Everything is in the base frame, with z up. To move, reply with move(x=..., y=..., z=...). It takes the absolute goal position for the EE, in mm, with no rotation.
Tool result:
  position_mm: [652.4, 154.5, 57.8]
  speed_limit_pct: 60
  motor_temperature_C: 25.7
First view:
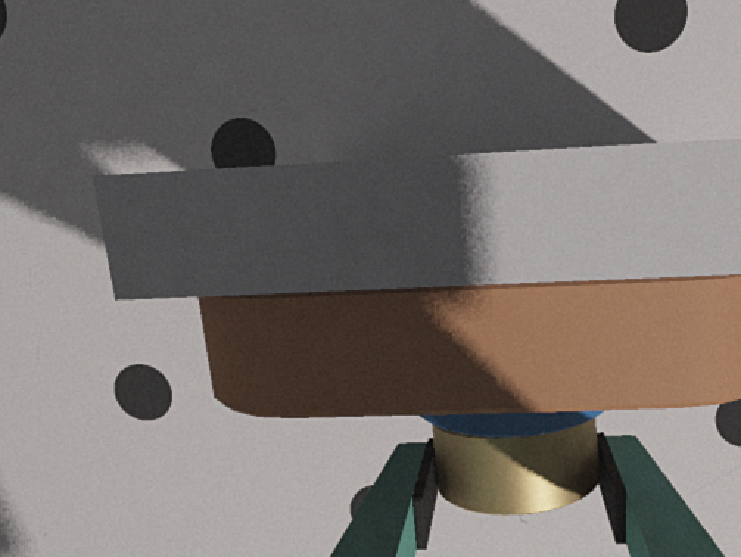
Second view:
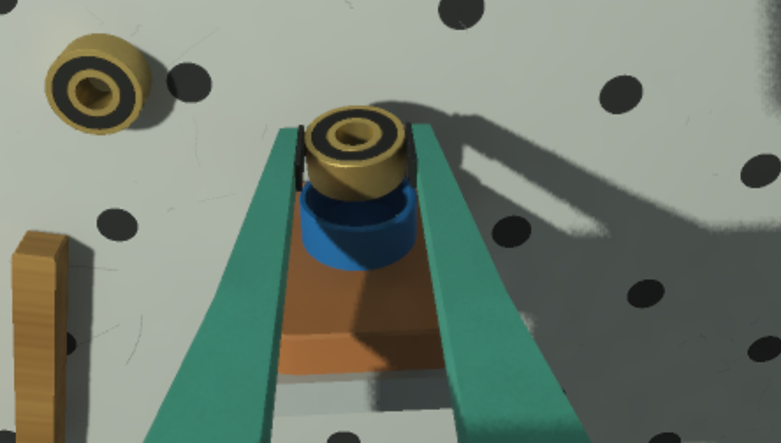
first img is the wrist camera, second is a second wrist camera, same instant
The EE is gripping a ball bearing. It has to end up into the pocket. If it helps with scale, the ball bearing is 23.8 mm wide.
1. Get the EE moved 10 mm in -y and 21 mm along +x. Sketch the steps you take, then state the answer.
Now at [652.4, 154.5, 57.8]
Move by [21.0, -10.0, 0.0]
x: 652.4 + 21.0 = 673.4
y: 154.5 - 10.0 = 144.5
z: 57.8 + 0.0 = 57.8
Answer: move(x=673.4, y=144.5, z=57.8)
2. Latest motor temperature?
25.7 C
